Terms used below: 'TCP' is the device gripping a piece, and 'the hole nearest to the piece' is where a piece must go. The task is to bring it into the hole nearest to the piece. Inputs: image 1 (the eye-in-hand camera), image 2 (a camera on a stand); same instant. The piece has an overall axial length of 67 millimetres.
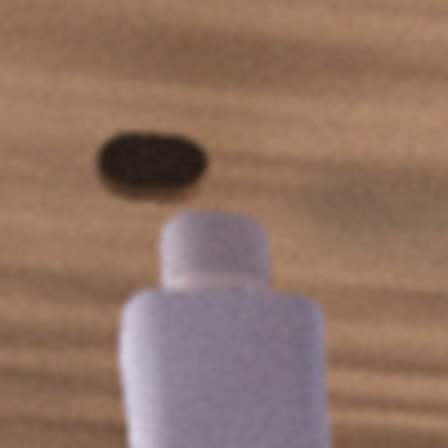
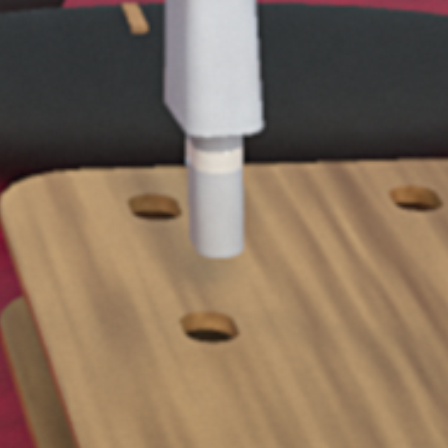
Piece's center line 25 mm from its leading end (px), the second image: (210, 5)
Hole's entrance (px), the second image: (209, 327)
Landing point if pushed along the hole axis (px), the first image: (211, 191)
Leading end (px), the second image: (216, 245)
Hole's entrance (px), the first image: (152, 167)
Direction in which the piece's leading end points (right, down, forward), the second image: [-0.04, 0.91, 0.42]
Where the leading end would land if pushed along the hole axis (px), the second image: (215, 309)
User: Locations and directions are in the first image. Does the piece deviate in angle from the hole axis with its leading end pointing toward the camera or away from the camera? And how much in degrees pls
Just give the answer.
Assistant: Away, 2°
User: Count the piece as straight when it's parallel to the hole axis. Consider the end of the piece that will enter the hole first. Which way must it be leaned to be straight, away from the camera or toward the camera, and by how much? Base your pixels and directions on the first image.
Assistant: Toward the camera, 2°
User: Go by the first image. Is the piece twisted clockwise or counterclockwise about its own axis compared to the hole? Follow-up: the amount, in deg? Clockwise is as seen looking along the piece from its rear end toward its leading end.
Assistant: Counterclockwise, 3°
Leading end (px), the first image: (214, 241)
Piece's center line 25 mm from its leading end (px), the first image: (229, 433)
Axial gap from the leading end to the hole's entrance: 7 mm
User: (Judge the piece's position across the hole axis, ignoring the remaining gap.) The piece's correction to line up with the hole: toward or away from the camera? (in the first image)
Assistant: Toward
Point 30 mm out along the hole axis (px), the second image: (214, 39)
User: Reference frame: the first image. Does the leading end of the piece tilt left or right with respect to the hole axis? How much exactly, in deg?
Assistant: 0°
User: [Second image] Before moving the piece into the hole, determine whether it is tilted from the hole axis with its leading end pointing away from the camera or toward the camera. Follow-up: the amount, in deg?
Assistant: 0°
